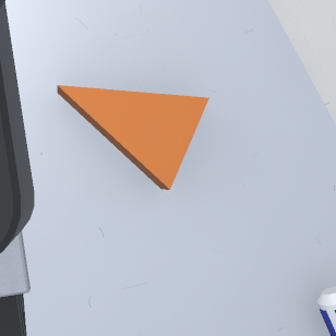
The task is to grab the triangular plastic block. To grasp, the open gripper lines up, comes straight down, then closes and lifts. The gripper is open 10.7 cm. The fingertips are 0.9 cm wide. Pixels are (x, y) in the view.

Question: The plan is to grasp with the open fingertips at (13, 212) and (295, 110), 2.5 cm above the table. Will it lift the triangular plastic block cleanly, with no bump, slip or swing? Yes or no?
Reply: No
